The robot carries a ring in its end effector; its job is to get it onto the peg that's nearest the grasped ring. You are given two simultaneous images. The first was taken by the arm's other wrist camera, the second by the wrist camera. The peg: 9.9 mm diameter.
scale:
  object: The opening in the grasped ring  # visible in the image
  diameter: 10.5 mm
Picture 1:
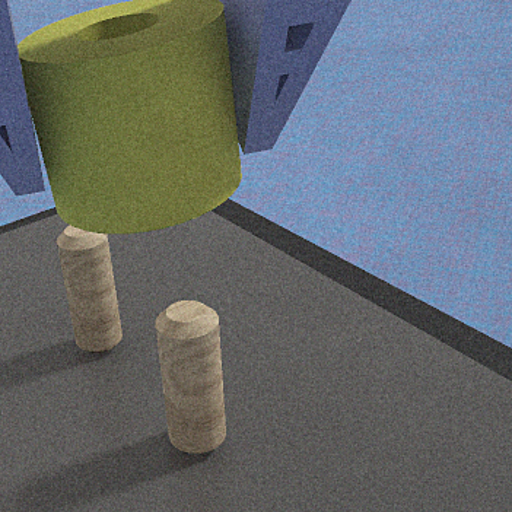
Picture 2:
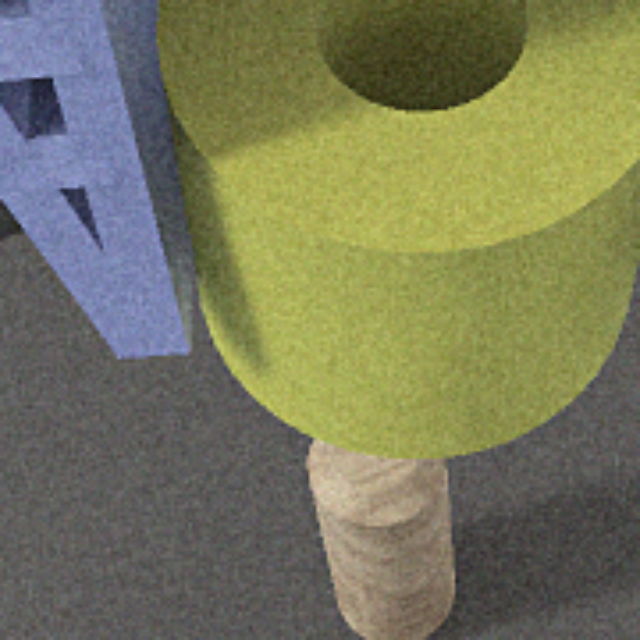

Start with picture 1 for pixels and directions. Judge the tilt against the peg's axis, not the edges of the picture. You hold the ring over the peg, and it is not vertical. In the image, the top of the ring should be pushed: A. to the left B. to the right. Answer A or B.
B
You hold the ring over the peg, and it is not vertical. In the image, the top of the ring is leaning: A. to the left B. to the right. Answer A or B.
A
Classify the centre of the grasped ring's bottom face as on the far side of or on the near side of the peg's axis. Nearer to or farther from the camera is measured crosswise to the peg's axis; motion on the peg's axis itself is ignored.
Near side
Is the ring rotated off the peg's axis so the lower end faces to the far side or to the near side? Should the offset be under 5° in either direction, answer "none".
none
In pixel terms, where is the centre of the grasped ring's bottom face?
(147, 189)
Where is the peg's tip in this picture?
(185, 310)
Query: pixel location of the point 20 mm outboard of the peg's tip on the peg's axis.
(174, 192)
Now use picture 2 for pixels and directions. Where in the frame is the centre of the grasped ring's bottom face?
(414, 265)
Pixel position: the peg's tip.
(375, 450)
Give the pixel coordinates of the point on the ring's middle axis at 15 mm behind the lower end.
(418, 109)
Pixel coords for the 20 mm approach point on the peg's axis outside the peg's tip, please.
(352, 300)
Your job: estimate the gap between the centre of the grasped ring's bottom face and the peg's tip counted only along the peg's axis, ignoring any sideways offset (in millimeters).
21.7 mm
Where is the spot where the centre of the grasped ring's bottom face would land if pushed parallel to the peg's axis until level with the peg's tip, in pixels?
(429, 433)
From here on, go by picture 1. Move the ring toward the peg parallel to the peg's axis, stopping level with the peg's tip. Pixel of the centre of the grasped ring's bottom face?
(162, 318)
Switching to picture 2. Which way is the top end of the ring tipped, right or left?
It's tipped right.
